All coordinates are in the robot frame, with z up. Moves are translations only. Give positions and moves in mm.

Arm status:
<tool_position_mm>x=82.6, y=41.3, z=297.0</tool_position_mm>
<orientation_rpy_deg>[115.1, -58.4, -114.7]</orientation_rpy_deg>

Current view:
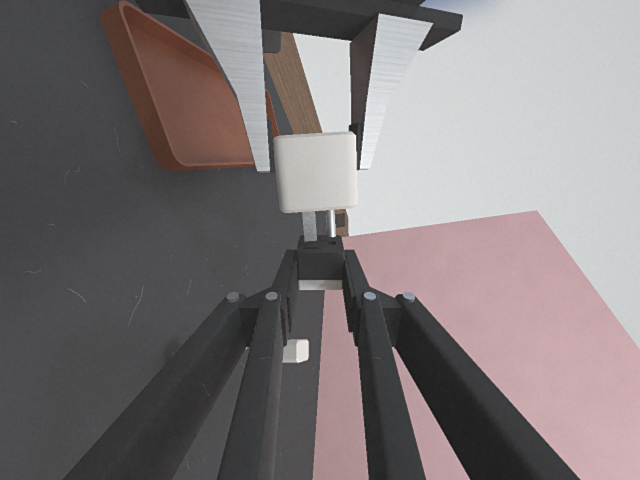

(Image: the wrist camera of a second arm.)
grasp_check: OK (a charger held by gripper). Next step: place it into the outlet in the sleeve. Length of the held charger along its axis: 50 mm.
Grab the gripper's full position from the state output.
x=82.6, y=41.3, z=297.0
